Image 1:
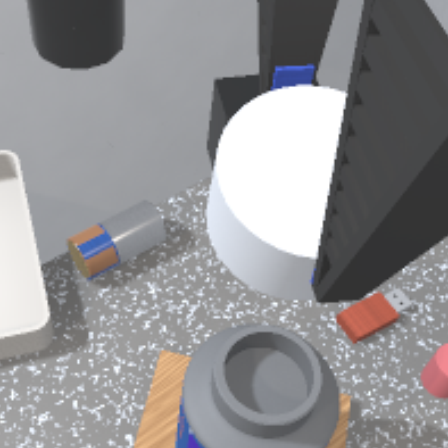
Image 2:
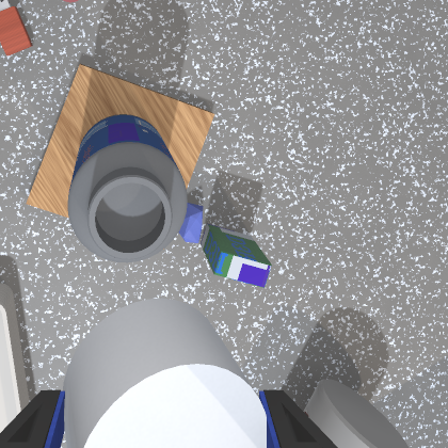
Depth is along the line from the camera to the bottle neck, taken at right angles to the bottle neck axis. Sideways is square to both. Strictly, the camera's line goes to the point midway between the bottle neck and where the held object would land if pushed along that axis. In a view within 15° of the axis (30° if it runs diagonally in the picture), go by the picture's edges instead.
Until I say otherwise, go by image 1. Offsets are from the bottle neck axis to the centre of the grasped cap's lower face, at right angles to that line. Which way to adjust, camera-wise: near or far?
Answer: Far.

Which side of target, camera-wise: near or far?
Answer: Near.

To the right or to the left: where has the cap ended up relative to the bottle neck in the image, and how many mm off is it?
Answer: To the left, 7 mm

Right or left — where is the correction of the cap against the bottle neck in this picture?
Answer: Right

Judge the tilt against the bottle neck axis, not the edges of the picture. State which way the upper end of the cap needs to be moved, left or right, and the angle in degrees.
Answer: Left, 3.7 degrees

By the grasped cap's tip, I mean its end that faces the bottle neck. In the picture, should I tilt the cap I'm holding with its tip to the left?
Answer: No

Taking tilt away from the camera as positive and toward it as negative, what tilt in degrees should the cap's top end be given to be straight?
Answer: +9.3°

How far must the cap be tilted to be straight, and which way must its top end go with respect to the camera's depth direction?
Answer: 9.3 degrees, top end away from the camera

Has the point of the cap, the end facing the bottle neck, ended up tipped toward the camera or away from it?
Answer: Away from it
